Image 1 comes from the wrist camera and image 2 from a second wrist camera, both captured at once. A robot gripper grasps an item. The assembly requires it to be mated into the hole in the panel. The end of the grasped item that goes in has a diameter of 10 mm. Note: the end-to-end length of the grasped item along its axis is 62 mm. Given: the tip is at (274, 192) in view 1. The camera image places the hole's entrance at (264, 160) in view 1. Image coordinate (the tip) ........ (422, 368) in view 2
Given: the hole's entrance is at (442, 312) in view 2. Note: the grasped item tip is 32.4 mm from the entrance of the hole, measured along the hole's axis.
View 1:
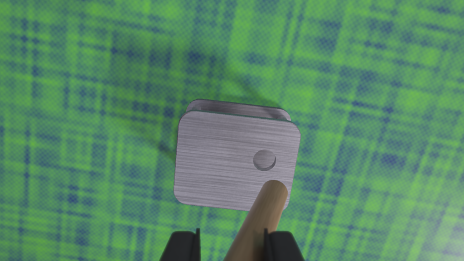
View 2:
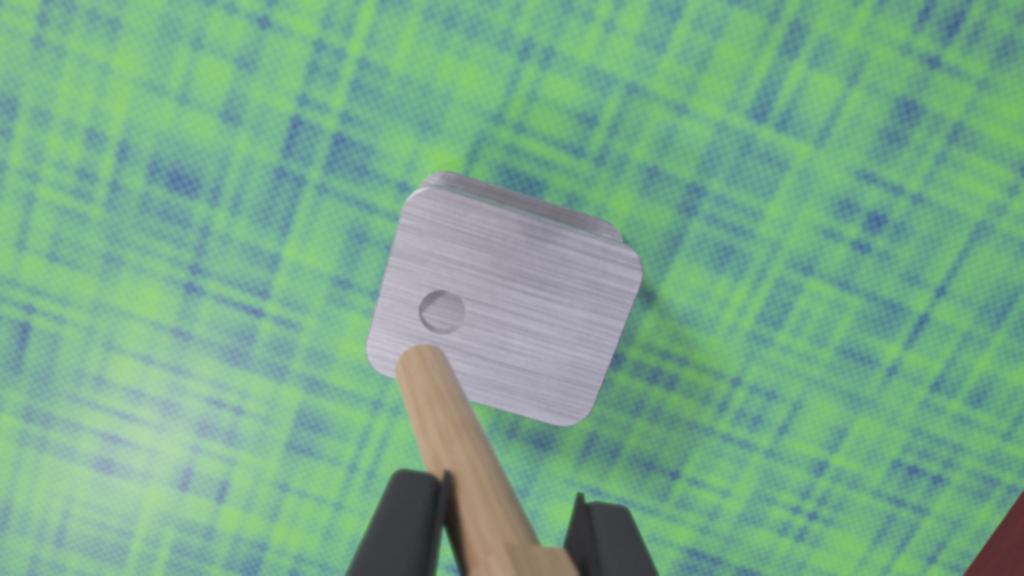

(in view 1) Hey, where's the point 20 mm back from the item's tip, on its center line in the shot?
(263, 218)
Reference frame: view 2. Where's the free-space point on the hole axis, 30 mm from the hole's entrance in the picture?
(427, 363)
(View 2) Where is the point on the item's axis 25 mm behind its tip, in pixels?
(452, 443)
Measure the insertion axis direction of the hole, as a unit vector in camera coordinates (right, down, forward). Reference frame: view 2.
[0.00, -0.28, 0.96]
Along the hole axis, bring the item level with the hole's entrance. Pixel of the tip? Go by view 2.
(439, 312)
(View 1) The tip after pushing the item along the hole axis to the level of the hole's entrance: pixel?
(266, 160)
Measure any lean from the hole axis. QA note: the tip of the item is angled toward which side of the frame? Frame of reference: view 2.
Left
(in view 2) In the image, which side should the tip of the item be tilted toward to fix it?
Right
